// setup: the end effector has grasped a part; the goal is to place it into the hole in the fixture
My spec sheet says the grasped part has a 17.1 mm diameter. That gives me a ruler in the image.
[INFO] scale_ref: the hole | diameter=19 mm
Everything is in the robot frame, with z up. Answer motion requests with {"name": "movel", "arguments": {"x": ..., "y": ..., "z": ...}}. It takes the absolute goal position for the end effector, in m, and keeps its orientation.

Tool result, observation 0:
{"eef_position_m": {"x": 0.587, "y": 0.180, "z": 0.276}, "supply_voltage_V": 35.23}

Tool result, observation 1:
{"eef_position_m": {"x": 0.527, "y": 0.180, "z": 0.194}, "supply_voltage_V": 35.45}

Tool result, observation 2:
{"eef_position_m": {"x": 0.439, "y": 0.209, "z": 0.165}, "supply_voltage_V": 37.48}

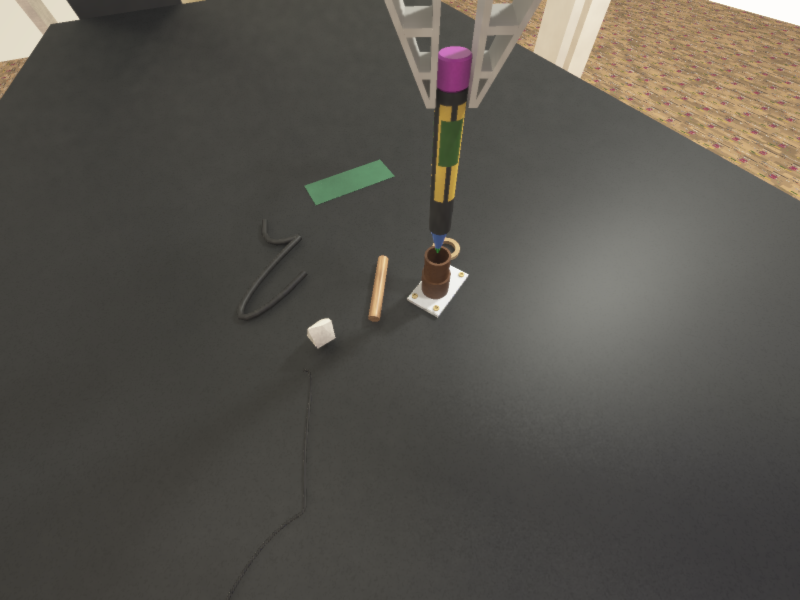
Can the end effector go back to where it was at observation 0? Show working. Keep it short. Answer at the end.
Now at {"x": 0.439, "y": 0.209, "z": 0.165}
Move by {"x": 0.148, "y": -0.029, "z": 0.111}
x: 0.439 + 0.148 = 0.587
y: 0.209 - 0.029 = 0.180
z: 0.165 + 0.111 = 0.276
Final answer: {"name": "movel", "arguments": {"x": 0.587, "y": 0.180, "z": 0.276}}
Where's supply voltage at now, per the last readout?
37.48 V
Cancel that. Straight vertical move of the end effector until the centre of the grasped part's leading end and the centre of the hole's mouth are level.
{"name": "movel", "arguments": {"x": 0.439, "y": 0.209, "z": 0.163}}
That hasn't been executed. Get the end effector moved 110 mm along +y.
{"name": "movel", "arguments": {"x": 0.439, "y": 0.319, "z": 0.165}}
